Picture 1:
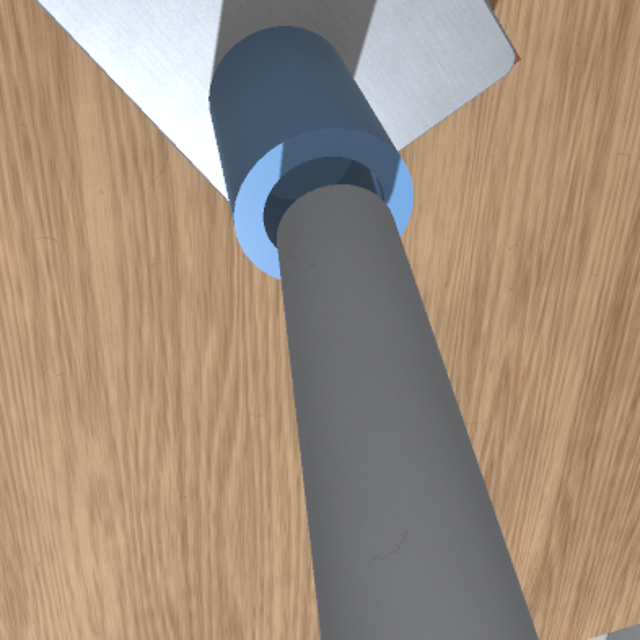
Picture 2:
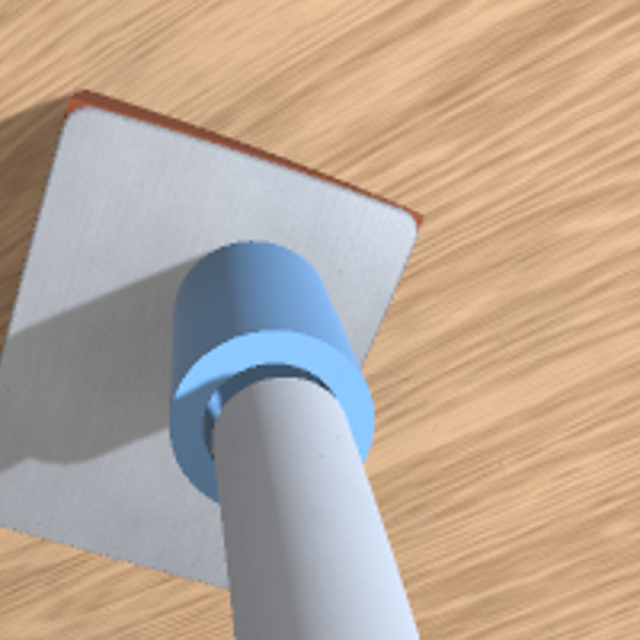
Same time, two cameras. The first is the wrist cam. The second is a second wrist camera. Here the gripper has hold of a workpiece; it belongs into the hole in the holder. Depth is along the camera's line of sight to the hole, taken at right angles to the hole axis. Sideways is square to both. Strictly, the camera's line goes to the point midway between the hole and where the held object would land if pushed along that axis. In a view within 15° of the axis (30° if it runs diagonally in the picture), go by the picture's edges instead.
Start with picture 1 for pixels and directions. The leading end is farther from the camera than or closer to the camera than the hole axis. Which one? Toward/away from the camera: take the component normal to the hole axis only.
farther

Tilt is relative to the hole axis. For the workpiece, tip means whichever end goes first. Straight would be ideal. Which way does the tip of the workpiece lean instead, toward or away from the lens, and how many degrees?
Away from the lens, 3°

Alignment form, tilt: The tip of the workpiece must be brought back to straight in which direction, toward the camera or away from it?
The tip must be brought back 3° toward the camera.
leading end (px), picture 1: (335, 236)
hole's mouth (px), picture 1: (323, 211)
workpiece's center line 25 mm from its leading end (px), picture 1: (352, 313)
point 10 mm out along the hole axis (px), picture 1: (334, 238)
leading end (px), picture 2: (280, 437)
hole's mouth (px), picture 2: (272, 427)
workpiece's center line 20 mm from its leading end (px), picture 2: (296, 505)
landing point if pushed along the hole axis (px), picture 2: (277, 419)
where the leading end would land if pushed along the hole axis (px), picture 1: (328, 218)
